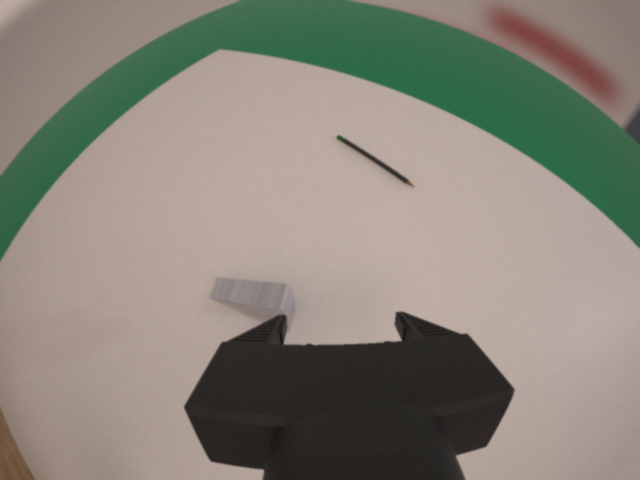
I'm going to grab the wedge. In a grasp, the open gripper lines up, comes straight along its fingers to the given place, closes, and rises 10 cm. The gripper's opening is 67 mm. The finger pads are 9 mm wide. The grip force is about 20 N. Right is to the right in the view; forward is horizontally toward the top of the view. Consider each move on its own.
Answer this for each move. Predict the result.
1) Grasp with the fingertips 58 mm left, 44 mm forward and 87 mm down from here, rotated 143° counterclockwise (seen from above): It slips out of the fingers as they lift.
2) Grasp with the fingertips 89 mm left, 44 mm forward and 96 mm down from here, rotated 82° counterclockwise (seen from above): It's held firmly, and lifts cleanly.
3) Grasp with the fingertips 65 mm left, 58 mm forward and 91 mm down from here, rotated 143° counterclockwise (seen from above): It slips out as the fingers close.
